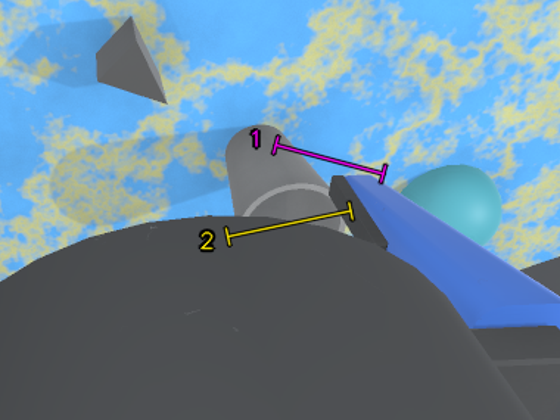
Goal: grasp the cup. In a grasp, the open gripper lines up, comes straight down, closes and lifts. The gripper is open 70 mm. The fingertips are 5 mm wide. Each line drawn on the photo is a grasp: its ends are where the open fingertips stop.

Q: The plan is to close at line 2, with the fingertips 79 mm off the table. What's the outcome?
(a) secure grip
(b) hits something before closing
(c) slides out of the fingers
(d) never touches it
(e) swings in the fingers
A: a
